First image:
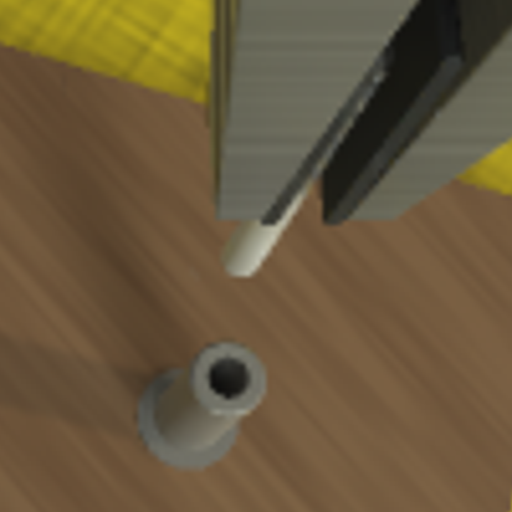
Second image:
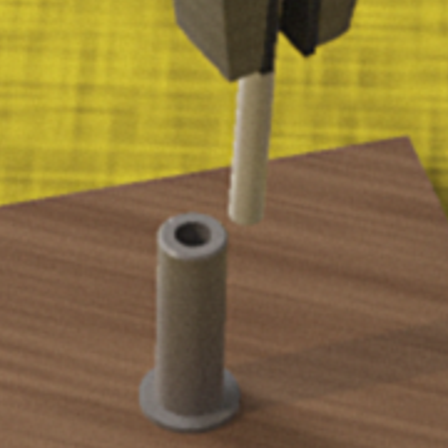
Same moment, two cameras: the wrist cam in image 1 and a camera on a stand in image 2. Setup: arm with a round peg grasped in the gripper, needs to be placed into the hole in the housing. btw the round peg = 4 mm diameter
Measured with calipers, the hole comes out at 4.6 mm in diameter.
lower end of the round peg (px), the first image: (240,258)
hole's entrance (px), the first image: (228,377)
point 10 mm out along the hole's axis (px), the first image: (247,359)
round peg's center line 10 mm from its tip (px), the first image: (259,228)
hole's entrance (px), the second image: (193,234)
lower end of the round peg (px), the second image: (246,213)
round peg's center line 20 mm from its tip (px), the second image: (256,86)
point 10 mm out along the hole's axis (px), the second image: (194,170)
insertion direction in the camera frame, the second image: [0.01, 0.72, 0.70]
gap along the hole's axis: 11.1 mm
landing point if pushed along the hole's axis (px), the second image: (244,284)
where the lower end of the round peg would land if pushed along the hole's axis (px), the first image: (220,283)
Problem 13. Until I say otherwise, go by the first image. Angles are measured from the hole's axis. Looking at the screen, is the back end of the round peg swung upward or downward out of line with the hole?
upward
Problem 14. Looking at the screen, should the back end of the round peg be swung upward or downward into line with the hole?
downward
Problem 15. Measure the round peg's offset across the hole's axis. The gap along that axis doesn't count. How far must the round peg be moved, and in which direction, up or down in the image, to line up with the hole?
10.4 mm down
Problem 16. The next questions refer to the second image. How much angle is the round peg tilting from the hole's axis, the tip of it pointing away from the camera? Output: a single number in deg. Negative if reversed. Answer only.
2.3
